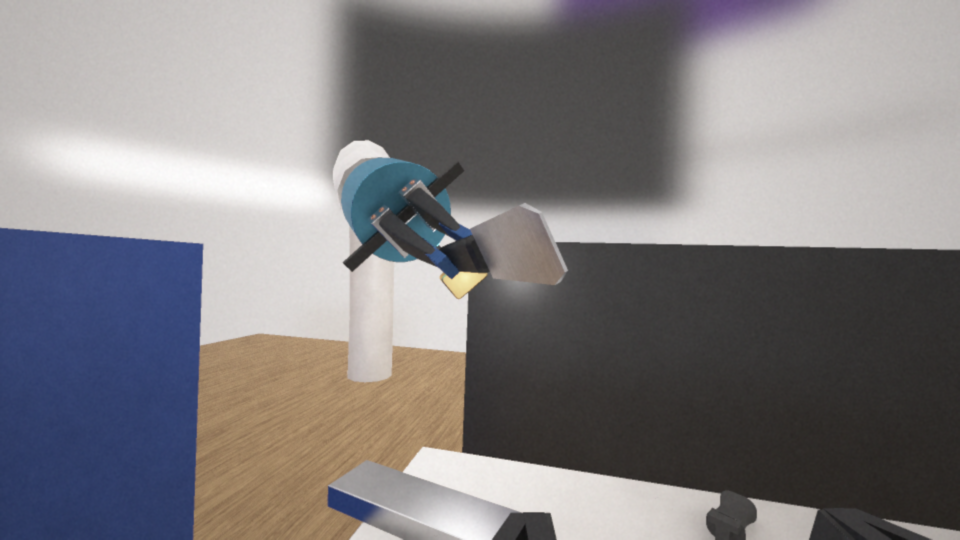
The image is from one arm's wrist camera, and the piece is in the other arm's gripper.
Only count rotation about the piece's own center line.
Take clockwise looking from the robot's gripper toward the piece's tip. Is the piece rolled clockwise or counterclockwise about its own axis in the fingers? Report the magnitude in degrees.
17° counterclockwise
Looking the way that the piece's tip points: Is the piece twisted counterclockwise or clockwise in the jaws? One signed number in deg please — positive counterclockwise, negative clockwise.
17
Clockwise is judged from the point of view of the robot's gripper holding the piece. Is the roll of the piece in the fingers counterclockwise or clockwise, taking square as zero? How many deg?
17° counterclockwise
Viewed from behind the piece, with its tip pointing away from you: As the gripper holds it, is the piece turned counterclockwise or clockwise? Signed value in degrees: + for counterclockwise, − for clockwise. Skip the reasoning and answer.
17
